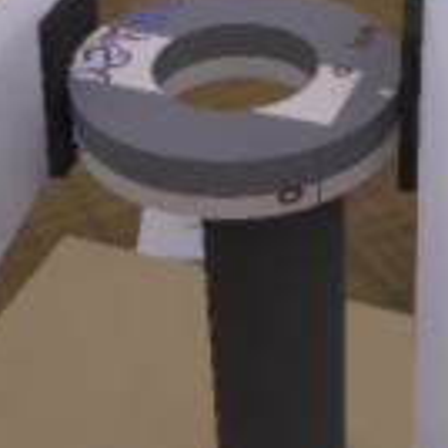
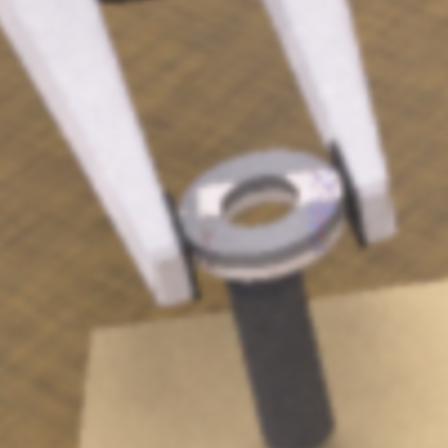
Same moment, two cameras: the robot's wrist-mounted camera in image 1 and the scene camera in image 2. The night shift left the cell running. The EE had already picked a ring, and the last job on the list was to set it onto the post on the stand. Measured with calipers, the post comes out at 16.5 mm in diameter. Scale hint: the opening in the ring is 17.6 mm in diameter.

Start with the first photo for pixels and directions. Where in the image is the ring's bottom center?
x=238, y=120

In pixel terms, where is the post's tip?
x=272, y=179

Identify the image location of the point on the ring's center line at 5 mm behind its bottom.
x=236, y=80

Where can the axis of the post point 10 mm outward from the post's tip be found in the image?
x=269, y=104

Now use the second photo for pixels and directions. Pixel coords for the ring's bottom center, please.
x=265, y=226

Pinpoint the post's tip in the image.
x=263, y=274

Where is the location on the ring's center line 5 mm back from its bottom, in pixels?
x=261, y=208

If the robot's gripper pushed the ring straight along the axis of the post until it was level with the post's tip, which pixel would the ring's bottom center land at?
x=273, y=262

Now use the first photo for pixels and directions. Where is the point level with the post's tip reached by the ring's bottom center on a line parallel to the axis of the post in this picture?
x=242, y=194

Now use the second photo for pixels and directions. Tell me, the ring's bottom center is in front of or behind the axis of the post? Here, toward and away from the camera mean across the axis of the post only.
Behind

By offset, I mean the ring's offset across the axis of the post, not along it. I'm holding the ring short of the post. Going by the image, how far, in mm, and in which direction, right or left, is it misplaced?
2.7 mm, right

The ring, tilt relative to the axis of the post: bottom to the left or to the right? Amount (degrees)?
0.0°

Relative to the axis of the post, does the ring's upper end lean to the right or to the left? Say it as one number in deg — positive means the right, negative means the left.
0.0

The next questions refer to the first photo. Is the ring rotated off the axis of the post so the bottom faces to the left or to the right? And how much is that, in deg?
0.0°
